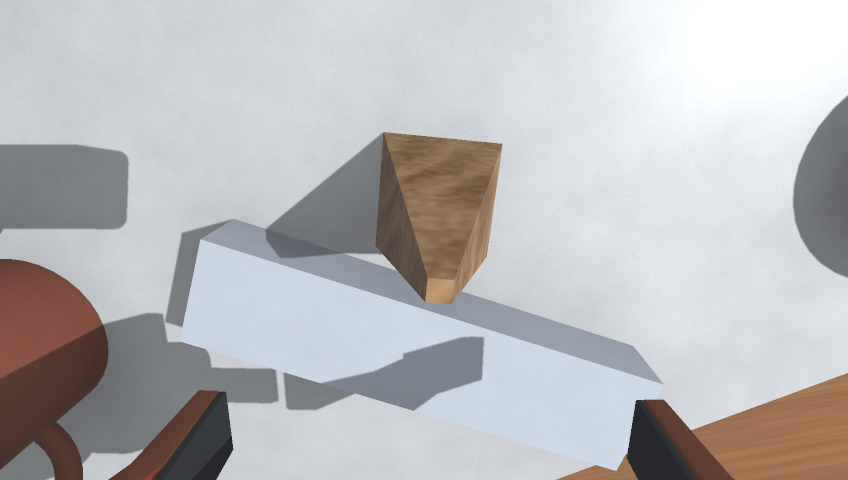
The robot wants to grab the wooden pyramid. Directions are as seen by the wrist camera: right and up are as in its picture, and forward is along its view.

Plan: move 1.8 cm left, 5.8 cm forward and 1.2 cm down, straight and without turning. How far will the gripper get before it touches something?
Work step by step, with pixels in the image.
Path of the gripper's tip: [429, 424] to [381, 397]
Height above the table: 8.8 cm to 3.6 cm
Nothing is in the way.
Answer: All the way
